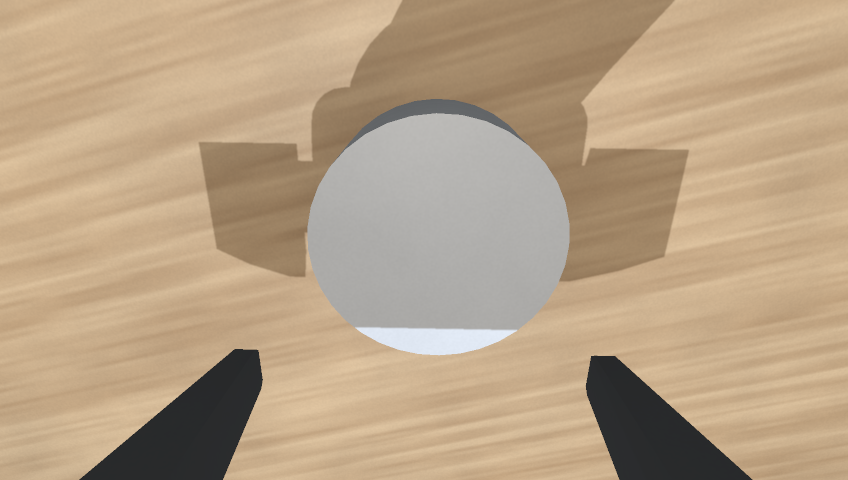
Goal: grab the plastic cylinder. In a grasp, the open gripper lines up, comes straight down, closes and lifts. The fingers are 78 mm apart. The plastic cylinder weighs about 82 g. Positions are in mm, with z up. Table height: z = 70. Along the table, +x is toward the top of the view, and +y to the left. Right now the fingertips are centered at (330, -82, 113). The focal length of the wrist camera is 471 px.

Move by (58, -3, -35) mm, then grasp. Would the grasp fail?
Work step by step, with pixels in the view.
Open fingertips: (285, 96) and (587, 101)
Their height above the table: 8 mm
Way in: clear.
The fingers overlap it by 21 mm from their tips.
They only catch its edge, so the first finger pushes it aside.
Answer: Yes.

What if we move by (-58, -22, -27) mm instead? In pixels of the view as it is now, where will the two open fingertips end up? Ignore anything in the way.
(375, 455) and (605, 459)
